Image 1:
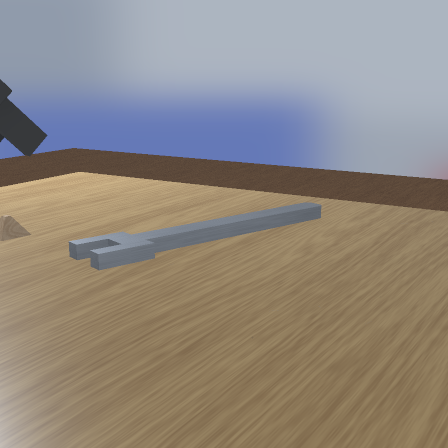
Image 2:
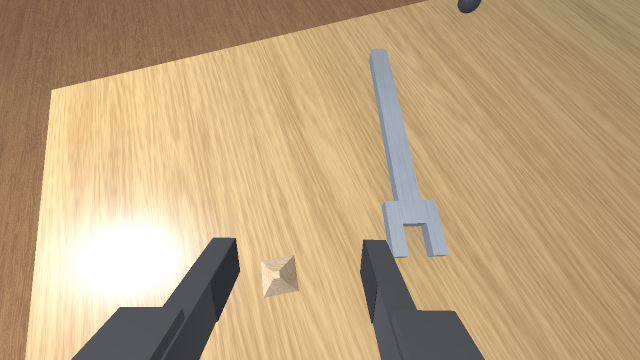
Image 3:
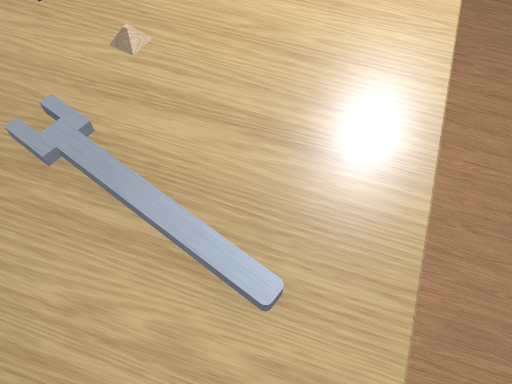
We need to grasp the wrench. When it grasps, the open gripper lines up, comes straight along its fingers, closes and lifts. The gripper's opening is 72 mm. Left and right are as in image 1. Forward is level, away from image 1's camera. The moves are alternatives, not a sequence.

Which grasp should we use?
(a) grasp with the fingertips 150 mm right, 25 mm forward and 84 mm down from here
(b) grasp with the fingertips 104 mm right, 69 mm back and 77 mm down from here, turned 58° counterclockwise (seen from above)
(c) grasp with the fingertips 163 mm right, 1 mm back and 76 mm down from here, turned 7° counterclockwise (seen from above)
(c)

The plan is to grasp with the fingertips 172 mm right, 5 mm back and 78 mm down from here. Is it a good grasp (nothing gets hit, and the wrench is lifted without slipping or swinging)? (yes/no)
yes

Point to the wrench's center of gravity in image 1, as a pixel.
[204, 231]

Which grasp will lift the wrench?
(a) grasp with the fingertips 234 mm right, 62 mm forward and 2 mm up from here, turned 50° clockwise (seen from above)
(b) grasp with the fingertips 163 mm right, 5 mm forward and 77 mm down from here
(b)

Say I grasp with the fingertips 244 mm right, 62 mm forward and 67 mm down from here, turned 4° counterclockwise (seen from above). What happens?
The fingers miss it, and close on air.

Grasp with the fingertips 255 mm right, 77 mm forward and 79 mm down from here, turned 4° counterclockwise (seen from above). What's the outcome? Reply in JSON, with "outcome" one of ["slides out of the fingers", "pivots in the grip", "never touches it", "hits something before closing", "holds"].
{"outcome": "pivots in the grip"}

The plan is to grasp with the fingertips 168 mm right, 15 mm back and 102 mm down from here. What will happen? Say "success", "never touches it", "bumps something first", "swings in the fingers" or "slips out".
bumps something first

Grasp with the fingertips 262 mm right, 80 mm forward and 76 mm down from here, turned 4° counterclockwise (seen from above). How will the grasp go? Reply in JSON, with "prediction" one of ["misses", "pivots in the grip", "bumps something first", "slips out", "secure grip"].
{"prediction": "pivots in the grip"}

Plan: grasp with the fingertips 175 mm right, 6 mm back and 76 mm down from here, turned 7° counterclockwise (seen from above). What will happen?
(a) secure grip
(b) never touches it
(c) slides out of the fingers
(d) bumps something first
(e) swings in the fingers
a
